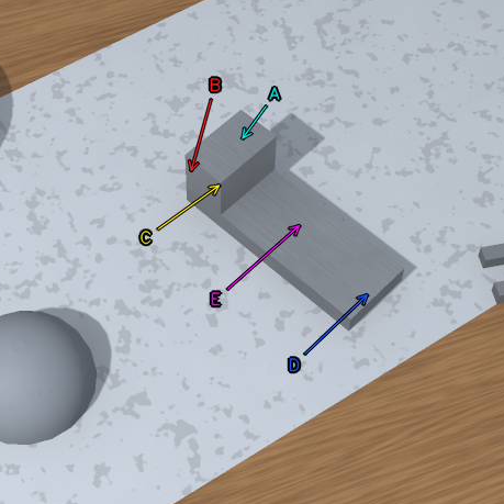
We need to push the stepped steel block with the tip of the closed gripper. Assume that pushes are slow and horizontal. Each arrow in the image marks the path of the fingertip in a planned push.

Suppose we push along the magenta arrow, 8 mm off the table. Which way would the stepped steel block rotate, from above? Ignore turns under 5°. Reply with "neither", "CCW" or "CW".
CCW
